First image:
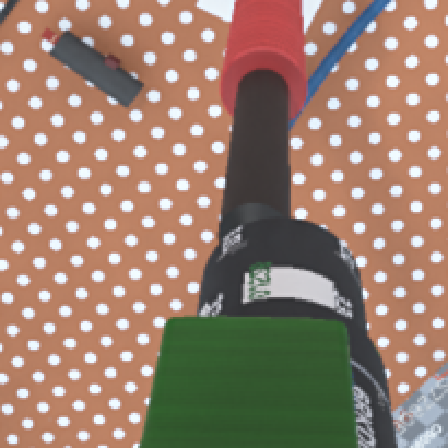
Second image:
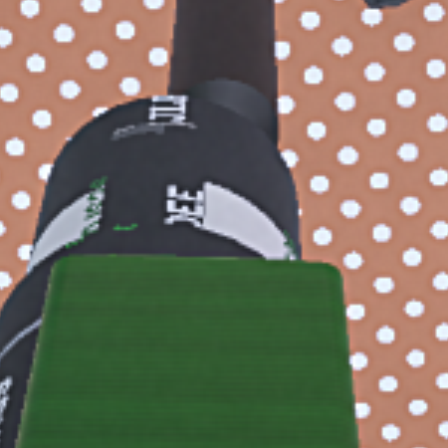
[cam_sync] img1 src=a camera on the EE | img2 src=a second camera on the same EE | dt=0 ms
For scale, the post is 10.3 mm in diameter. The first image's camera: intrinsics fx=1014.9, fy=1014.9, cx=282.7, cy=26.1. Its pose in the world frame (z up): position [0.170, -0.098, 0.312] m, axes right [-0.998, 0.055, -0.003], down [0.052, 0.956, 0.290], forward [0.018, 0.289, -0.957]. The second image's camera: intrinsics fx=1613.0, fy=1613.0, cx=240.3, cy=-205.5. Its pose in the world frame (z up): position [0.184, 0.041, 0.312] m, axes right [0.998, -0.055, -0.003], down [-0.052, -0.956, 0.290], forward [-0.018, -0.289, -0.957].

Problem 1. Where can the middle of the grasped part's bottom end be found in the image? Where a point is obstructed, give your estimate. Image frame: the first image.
[281, 288]
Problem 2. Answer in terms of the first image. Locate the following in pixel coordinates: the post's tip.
[253, 243]
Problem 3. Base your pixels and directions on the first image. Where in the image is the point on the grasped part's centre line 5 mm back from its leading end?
[281, 309]
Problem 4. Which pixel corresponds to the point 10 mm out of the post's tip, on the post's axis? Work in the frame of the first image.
[251, 281]
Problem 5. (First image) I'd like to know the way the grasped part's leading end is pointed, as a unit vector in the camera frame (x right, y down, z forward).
[0.00, -0.29, 0.96]
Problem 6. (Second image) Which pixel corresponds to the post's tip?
[221, 143]
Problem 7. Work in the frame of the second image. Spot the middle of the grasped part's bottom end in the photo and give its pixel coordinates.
[171, 208]
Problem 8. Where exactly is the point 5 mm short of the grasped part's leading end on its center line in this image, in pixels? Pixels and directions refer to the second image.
[168, 243]
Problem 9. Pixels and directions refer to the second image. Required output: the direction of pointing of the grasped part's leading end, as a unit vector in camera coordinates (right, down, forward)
[0.00, -0.29, 0.96]
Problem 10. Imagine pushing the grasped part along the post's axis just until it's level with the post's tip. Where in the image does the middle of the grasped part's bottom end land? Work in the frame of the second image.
[176, 140]
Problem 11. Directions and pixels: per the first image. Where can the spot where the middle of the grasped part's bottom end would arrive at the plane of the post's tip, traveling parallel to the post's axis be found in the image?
[281, 244]
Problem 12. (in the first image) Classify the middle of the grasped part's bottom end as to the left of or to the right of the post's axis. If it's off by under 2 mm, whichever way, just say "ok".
Right
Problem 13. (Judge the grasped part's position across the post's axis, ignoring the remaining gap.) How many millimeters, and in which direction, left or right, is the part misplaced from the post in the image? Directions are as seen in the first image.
4 mm, right
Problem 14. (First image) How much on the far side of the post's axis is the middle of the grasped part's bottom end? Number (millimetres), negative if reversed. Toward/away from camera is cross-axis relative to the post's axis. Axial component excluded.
0
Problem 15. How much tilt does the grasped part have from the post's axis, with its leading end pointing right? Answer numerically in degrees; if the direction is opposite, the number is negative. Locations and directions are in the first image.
0
